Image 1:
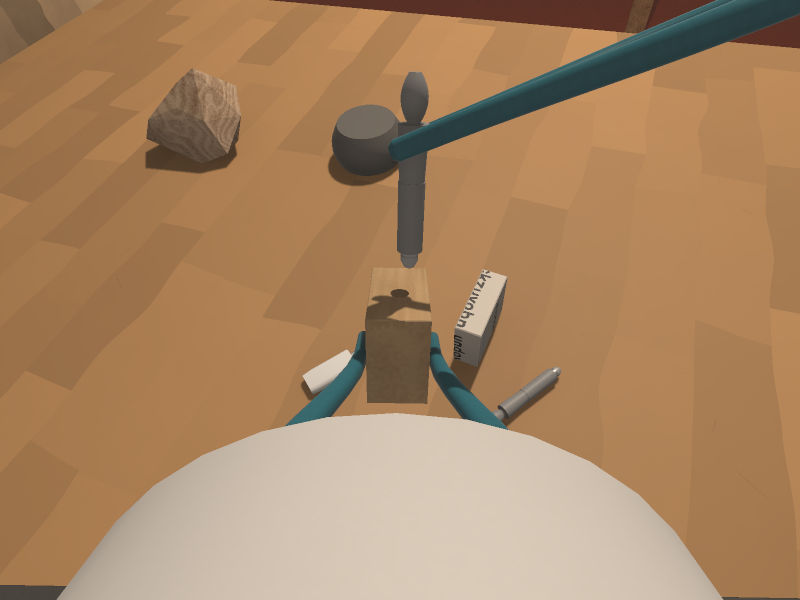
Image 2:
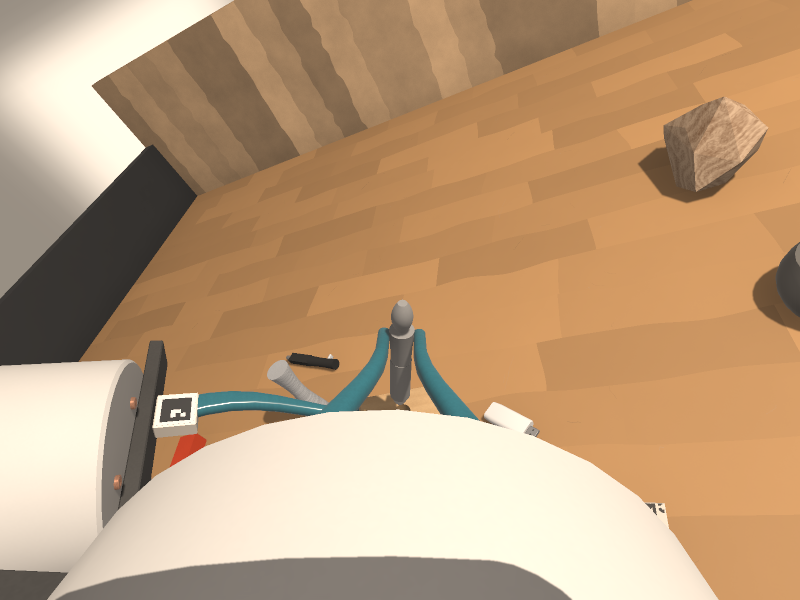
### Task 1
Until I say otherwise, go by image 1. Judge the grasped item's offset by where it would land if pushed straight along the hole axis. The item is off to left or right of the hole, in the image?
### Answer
Right
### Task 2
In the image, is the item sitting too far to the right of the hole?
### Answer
Yes
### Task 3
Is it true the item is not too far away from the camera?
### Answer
Yes
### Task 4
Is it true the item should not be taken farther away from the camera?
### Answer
No
